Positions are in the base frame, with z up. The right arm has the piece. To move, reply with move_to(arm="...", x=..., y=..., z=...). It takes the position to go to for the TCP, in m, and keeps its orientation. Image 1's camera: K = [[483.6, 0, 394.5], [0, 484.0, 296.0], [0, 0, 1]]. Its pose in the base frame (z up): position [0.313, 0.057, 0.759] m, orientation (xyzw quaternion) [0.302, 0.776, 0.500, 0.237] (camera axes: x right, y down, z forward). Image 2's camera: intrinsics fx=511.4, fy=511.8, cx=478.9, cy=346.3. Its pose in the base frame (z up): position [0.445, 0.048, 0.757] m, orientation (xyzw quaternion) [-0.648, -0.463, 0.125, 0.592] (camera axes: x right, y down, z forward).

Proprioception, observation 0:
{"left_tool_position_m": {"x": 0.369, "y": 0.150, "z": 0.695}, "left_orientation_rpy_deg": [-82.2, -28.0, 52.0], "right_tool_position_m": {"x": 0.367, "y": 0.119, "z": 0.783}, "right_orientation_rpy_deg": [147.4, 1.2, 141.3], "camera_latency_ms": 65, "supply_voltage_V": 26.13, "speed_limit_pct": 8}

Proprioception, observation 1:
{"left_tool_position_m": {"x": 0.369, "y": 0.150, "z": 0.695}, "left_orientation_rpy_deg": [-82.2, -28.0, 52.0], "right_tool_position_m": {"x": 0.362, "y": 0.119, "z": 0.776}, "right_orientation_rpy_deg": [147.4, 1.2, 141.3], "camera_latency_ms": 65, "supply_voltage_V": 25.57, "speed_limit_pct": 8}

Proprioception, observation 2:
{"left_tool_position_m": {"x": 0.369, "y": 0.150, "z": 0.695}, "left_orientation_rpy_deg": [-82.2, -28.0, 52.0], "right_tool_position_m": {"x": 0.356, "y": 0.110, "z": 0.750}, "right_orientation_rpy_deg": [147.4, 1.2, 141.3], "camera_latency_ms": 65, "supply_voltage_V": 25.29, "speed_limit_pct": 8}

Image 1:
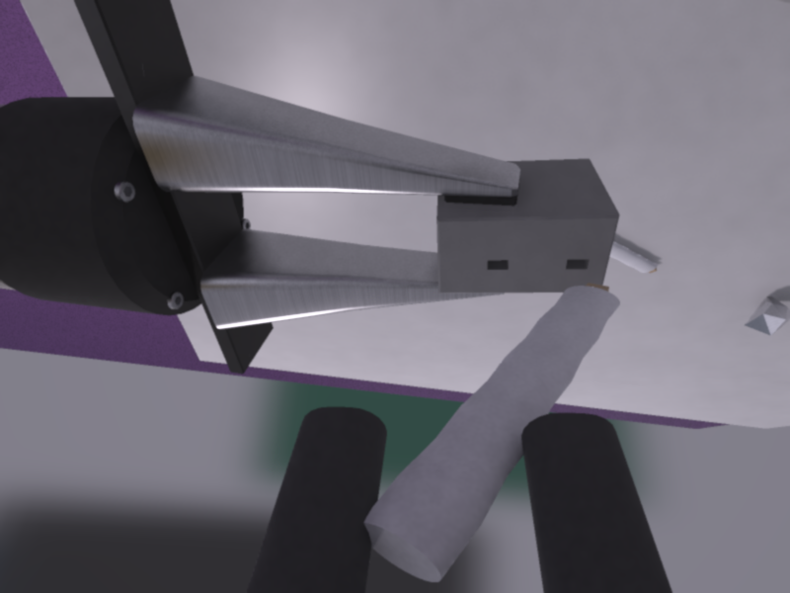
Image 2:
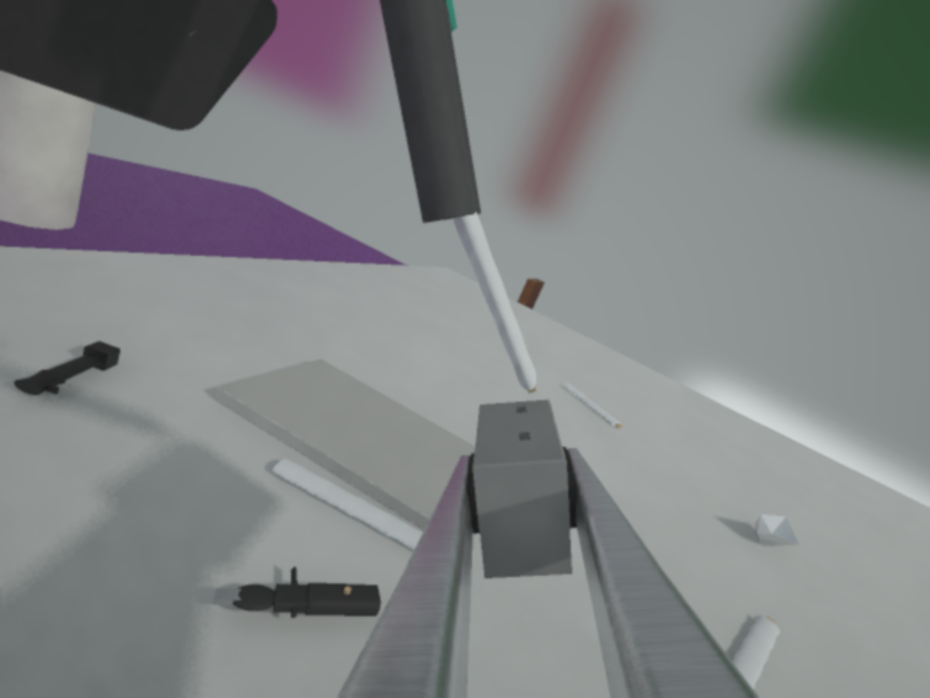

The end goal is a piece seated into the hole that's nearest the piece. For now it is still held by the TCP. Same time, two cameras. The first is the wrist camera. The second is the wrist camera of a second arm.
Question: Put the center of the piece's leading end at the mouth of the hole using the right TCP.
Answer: move_to(arm="right", x=0.359, y=0.107, z=0.744)

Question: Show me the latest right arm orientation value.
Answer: [147.4, 1.2, 141.3]
